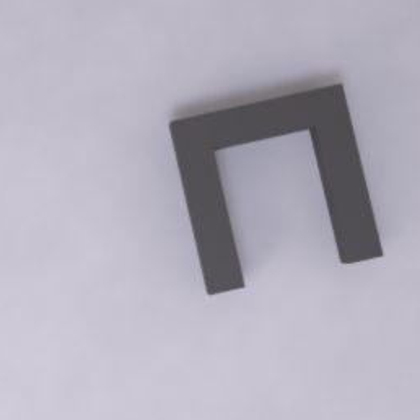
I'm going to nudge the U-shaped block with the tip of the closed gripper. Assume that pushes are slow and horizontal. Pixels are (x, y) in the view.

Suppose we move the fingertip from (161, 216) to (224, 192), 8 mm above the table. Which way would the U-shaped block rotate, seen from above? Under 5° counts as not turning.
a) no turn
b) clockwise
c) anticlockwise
a
